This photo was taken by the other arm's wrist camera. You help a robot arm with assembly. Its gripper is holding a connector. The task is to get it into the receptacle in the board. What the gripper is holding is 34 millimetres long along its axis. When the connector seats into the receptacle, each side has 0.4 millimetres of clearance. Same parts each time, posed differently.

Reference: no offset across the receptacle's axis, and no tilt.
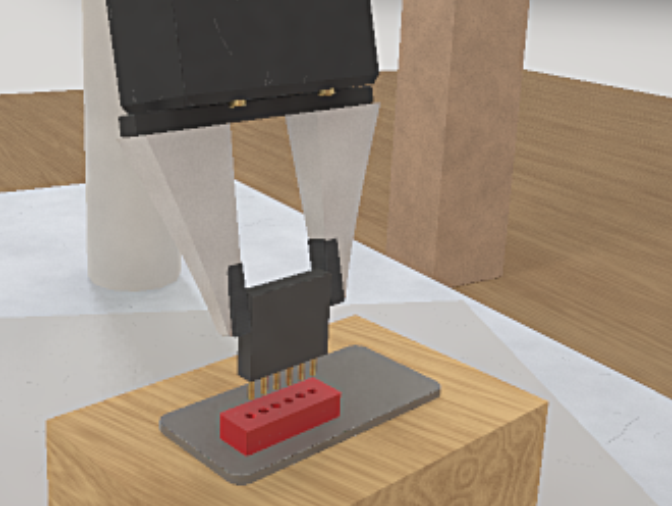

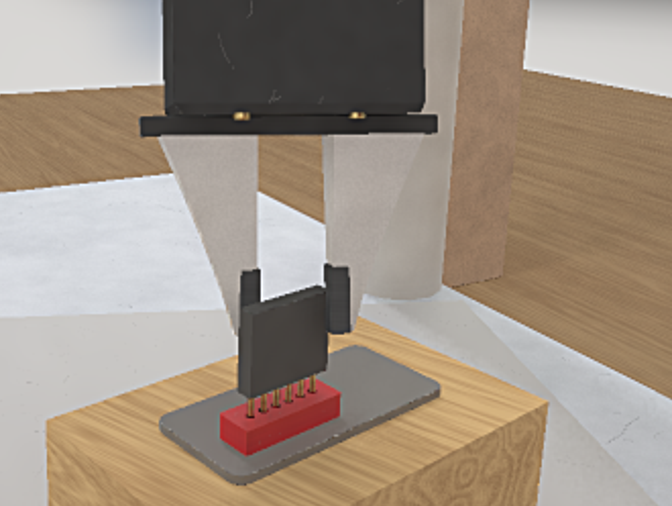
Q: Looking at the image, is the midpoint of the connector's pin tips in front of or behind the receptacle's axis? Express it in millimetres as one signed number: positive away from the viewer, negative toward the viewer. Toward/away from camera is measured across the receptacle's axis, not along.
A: 0
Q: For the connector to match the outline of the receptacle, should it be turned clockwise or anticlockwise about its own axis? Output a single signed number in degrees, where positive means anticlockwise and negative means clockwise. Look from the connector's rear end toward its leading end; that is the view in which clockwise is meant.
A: 0
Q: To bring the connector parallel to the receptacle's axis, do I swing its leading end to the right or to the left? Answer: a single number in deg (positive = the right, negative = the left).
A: 0
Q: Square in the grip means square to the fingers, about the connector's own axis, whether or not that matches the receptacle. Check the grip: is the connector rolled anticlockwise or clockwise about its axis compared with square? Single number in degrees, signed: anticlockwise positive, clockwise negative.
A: 30

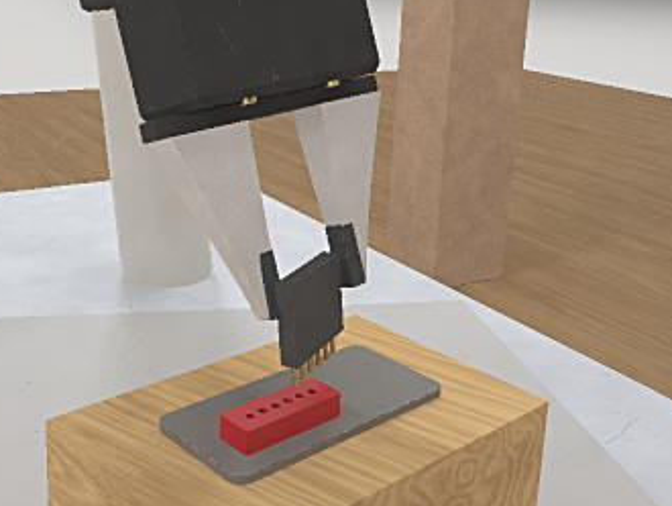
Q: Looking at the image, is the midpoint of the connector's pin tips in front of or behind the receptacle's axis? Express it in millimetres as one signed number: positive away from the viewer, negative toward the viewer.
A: 14
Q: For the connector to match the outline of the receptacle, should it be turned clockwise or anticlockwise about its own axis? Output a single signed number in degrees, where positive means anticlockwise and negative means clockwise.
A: -19
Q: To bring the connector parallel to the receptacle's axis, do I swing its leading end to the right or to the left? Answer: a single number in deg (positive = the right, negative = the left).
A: -6
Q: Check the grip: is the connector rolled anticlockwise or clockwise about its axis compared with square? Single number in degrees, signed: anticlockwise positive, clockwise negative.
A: 19

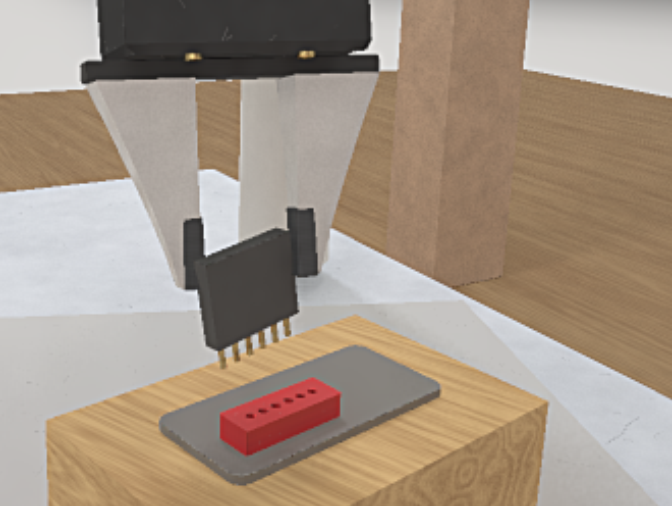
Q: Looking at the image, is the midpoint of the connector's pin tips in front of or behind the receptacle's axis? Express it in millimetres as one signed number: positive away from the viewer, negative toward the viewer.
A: -1
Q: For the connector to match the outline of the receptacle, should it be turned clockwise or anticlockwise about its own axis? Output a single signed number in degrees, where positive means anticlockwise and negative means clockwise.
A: 1
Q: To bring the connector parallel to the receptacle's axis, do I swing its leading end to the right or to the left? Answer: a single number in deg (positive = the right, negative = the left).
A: -8
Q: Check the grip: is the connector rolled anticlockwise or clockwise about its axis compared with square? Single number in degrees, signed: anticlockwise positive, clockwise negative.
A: 18

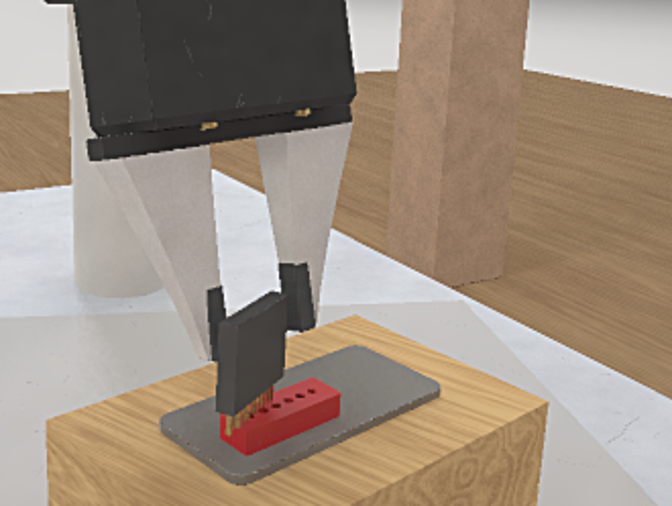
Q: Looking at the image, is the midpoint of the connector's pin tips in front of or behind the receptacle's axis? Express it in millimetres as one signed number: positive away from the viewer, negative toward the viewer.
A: -10
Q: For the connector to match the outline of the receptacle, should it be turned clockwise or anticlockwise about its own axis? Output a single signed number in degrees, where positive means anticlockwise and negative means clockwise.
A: -22
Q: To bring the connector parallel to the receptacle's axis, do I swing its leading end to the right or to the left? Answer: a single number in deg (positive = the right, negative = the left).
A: 1
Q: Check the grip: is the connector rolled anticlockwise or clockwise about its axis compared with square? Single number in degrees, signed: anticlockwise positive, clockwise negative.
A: 22

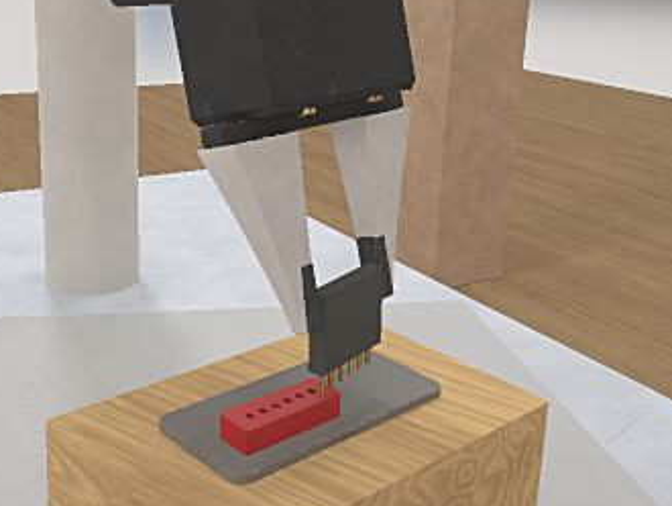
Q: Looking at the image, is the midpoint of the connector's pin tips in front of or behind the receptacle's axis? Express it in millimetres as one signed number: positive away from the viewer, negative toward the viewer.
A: 17
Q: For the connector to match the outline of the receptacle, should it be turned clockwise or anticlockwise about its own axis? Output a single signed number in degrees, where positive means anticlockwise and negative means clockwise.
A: -9
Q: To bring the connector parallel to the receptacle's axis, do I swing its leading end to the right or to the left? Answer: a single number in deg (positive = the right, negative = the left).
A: -2
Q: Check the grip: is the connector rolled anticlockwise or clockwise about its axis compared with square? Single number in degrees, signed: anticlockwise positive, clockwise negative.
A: 0

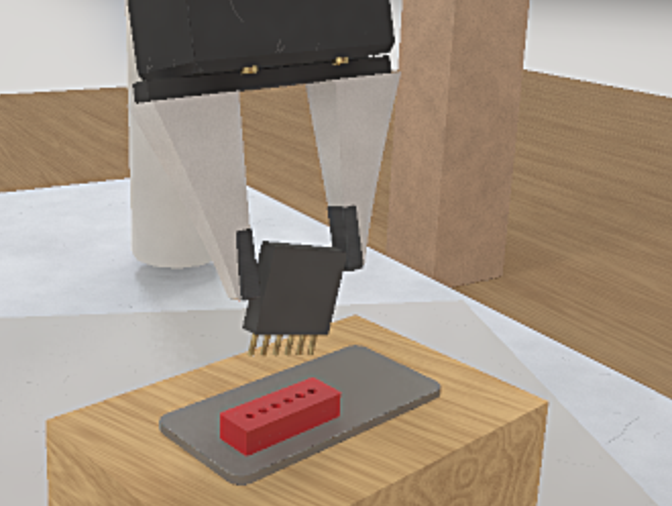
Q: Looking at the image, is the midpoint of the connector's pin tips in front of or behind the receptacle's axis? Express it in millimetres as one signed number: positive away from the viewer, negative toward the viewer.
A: 3
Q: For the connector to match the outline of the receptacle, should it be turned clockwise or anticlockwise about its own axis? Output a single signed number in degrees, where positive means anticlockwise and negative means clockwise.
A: 0
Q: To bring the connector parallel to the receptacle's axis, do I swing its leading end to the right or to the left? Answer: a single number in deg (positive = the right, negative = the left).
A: 11
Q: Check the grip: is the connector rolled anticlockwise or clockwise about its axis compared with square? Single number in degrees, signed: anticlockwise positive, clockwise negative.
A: 4

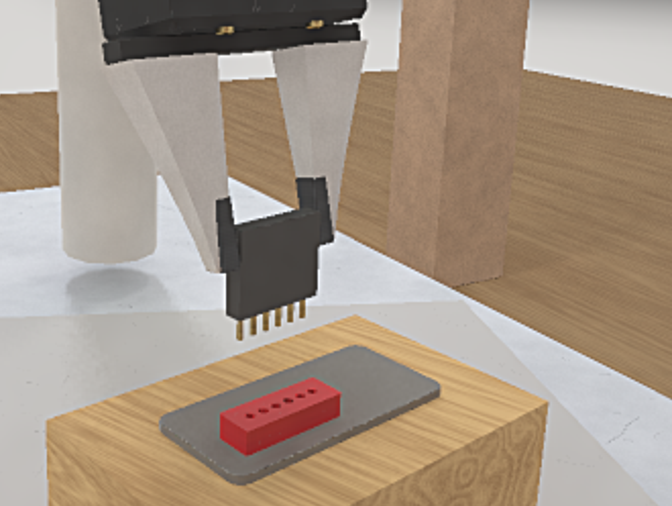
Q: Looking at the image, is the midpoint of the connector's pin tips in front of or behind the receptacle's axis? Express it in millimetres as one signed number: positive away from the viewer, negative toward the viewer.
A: -2
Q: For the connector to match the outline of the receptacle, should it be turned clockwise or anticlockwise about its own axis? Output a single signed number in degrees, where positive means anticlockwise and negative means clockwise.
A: -2
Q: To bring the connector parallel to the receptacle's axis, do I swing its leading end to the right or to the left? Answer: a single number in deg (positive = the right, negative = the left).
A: 0
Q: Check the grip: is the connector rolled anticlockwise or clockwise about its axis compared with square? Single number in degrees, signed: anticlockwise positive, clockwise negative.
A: 0
